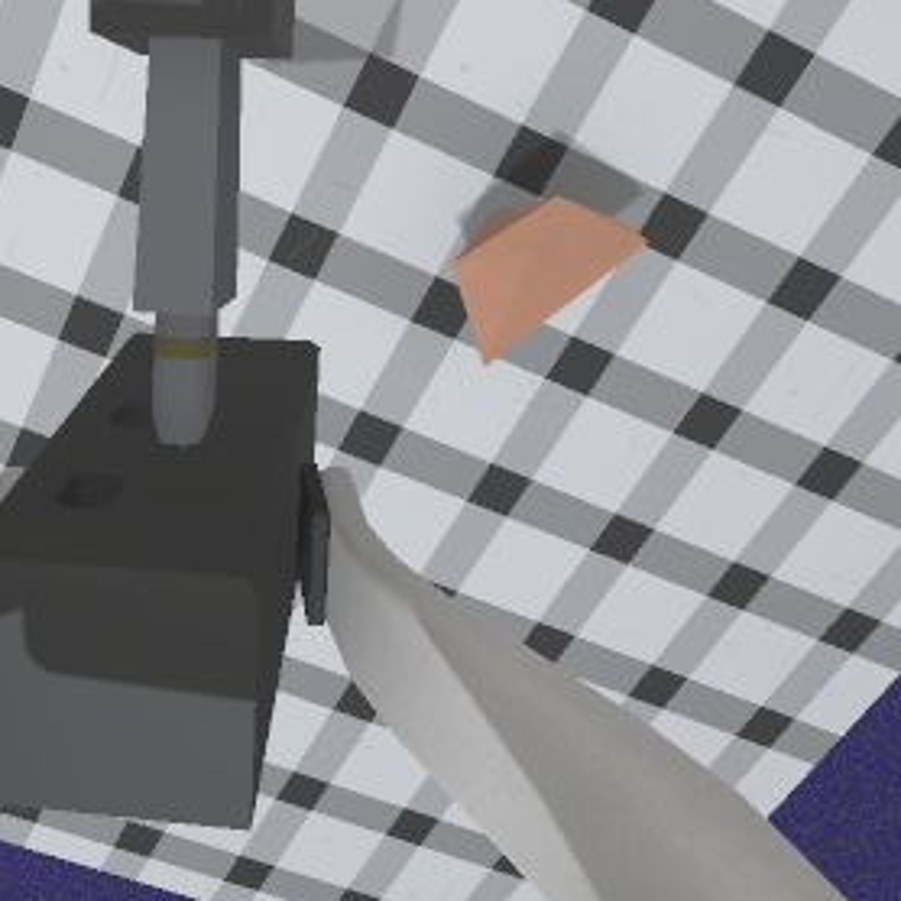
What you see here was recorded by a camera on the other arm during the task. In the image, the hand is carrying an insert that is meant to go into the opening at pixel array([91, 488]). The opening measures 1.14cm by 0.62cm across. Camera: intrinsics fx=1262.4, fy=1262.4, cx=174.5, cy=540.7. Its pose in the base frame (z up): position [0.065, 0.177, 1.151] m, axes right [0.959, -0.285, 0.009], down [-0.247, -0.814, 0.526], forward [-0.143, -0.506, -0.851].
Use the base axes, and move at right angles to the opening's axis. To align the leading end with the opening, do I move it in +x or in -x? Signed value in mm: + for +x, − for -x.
-9.5
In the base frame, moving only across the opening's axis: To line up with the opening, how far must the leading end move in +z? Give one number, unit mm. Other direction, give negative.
-2.3
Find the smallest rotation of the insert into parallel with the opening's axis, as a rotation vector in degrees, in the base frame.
[7, -2, 2]
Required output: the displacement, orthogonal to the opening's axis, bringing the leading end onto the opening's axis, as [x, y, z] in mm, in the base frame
[-9.5, 2.6, -2.3]
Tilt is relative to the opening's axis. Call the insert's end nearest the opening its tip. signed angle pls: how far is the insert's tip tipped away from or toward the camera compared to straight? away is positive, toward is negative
-7°
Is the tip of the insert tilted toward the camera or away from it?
toward
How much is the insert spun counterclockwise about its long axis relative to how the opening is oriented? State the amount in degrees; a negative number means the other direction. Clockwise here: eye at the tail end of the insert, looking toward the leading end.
0
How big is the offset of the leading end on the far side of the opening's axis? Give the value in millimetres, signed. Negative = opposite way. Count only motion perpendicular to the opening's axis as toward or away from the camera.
-2.5
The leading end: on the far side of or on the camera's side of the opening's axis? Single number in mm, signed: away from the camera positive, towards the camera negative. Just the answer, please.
-2.5
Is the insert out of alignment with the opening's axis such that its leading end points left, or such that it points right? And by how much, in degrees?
left, 2°
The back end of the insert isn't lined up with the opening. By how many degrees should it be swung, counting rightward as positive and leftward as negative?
-2°
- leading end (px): (182, 437)
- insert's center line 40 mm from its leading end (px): (199, 28)
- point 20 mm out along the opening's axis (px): (86, 306)
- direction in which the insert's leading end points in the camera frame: [-0.04, 0.96, 0.29]
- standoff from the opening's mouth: 6.7 mm
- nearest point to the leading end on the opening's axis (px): (89, 429)
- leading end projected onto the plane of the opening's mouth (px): (182, 495)
